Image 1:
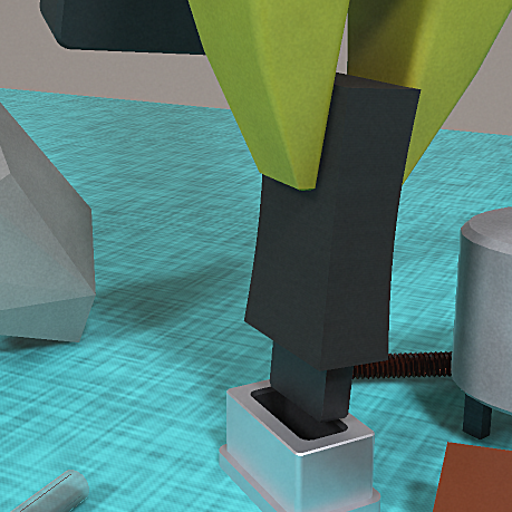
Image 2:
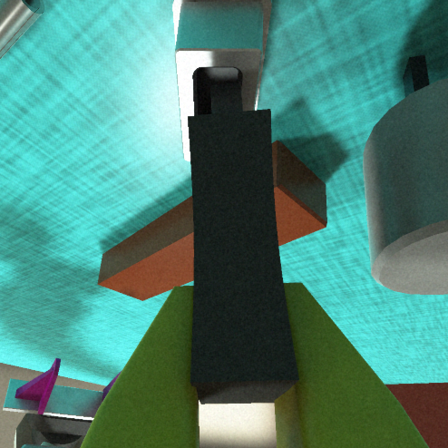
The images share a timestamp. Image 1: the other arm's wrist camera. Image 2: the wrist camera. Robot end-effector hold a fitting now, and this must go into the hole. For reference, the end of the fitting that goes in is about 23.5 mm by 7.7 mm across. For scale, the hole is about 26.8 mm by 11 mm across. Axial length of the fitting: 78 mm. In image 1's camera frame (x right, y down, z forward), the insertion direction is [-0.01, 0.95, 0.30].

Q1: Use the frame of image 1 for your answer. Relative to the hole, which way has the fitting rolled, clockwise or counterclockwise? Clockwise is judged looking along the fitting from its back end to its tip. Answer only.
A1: Counterclockwise

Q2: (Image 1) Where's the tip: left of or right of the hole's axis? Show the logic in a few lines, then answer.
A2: Tip at (307, 401), hole at (297, 410)
Gap along the axis ≈ 1.7 mm
Pushed straight in, it lands at (307, 407)
Its miss has a component of 9.6 px right
Scale that way ≈ 4.1 px/mm
Offset = 9.6 / 4.1 = 2.3 mm
Answer: Right

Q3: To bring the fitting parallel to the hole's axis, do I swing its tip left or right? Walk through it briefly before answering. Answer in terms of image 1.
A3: Tip at (307, 401)
50 mm back along its center line: (327, 201)
If it were straight, that would be at (310, 203)
The difference has a component of 16.2 px right
At about 4.36 px/mm, that's 16.2 / 4.36 = 3.7 mm
Its back end leans asin(3.7 / 50) = 4° that way, so its tip points left
Answer: Right

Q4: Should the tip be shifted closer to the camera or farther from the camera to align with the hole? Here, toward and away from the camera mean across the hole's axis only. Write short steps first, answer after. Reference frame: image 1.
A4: Image 1: tip at (307, 401), hole at (297, 410)
Image 2: tip at (225, 120), hole at (216, 115)
Let g be the gap along the axis, d the offset away from image 1's camera, and s the offset to the right in image 1
s ≈ 2.3 mm
In image 1 it looks 2.1 mm out along the axis: 0.89 g + 0.46 d = 2.1
In image 2 it looks 1.1 mm out along the axis: 0.67 g - 0.65 d + 0.35 s = 1.1
Solving: g = 1.7 mm, d = 1.3 mm
Answer: Closer

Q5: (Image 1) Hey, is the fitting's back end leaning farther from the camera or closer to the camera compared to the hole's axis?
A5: Farther

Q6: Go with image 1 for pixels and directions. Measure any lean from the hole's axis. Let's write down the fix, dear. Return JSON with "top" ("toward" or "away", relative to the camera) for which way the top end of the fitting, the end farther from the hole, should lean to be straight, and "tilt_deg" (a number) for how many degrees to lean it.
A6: {"top": "toward", "tilt_deg": 3}

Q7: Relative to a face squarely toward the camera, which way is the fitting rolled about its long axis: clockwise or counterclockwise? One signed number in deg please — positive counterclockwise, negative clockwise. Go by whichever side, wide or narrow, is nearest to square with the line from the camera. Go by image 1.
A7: 36

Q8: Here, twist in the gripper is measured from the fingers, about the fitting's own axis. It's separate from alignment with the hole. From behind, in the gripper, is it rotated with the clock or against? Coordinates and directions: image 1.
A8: against

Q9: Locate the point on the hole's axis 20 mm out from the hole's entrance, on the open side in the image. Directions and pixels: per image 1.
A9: (298, 334)

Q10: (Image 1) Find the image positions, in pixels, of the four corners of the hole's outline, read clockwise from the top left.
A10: (251, 392), (289, 383), (346, 428), (306, 439)

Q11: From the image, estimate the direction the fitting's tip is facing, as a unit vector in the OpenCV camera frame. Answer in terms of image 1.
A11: [-0.08, 0.96, 0.25]

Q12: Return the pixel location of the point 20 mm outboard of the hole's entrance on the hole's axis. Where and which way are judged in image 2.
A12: (212, 172)

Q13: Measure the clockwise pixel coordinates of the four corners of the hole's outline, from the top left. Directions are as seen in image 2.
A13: (196, 70), (239, 70), (232, 151), (198, 150)

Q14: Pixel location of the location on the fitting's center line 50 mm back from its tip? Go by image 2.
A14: (233, 278)

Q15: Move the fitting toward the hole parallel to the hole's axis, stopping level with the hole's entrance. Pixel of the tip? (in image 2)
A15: (225, 115)
